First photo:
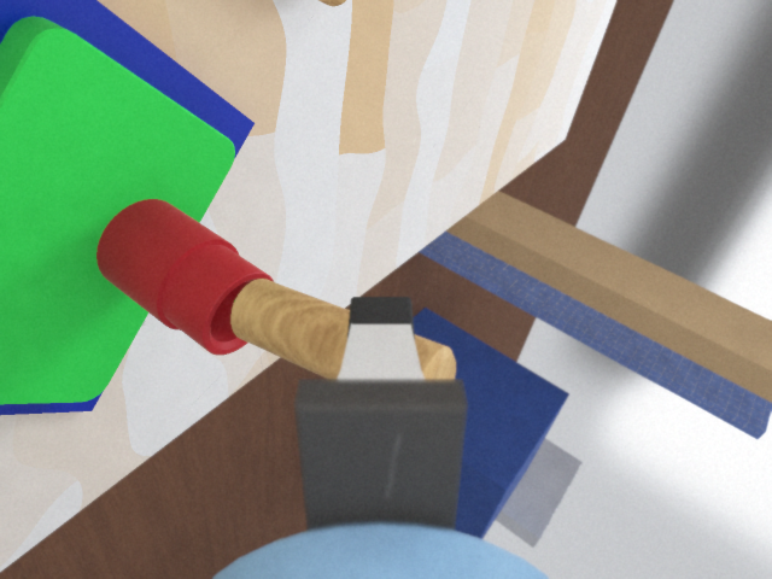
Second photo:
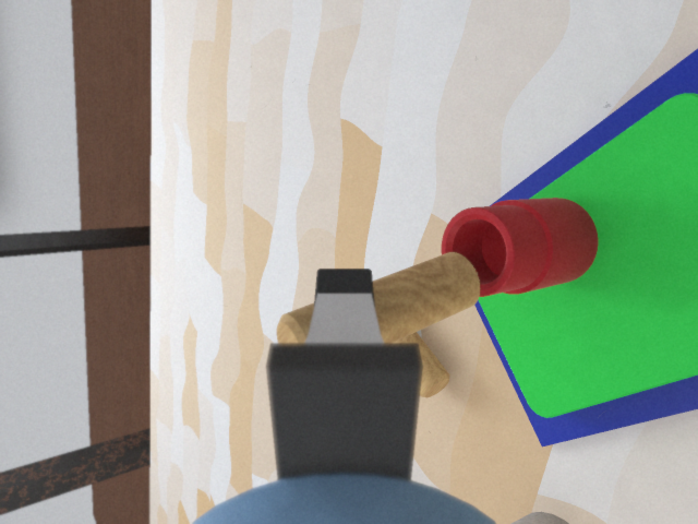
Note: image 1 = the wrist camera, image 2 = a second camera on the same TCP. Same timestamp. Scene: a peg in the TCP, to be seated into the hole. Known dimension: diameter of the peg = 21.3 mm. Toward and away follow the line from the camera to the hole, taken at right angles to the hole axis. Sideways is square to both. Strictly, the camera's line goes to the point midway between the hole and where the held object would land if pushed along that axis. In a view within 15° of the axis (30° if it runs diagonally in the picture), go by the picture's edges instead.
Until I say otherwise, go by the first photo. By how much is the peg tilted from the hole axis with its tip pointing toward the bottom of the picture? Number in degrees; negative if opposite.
10

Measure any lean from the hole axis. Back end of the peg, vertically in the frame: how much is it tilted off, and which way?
10°, up

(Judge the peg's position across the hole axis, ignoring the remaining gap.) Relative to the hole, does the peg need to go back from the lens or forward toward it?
Back from the lens, 8 mm.

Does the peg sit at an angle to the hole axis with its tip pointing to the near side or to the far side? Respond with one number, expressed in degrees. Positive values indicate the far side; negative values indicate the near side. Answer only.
9

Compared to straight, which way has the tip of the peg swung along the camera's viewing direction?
Away from the camera
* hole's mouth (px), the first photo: (242, 314)
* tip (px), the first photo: (251, 307)
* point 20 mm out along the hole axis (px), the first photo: (283, 344)
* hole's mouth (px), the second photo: (474, 252)
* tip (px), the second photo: (461, 278)
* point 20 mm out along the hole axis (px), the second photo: (438, 257)
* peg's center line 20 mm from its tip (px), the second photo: (420, 295)
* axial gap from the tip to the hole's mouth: 7 mm
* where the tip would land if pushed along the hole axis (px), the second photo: (473, 276)
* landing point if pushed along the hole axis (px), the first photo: (237, 298)

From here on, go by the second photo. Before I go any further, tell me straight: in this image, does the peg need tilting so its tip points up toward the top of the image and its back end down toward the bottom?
No

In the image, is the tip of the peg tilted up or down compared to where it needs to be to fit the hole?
up
